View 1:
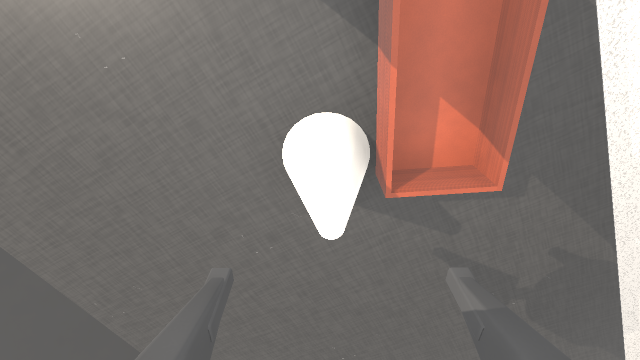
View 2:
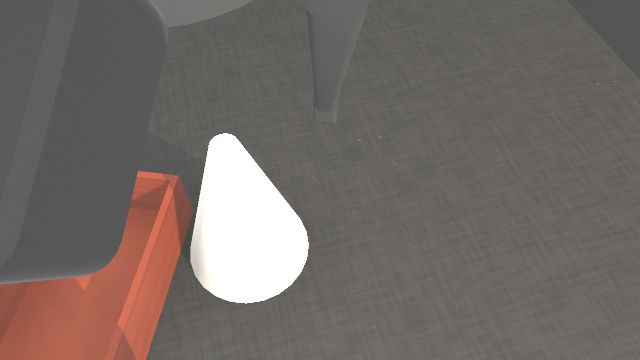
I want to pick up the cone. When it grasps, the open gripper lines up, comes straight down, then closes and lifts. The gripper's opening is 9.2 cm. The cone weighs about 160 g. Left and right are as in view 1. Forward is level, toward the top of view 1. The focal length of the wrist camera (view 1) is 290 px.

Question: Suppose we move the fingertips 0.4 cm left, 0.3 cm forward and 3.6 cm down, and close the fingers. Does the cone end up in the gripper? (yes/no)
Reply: yes

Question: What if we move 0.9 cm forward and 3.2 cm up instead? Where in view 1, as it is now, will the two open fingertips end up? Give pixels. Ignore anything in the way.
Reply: (203, 327) and (491, 326)

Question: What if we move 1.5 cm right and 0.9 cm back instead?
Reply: (270, 289) and (476, 288)

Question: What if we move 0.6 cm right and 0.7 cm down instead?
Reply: (249, 263) and (453, 262)

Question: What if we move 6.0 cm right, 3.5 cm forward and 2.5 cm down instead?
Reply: (370, 175) and (572, 175)

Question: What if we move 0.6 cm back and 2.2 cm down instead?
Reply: (246, 251) and (427, 250)

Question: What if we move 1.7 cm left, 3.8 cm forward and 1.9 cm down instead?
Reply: (192, 176) and (406, 176)

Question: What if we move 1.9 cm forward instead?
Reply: (227, 239) and (455, 239)
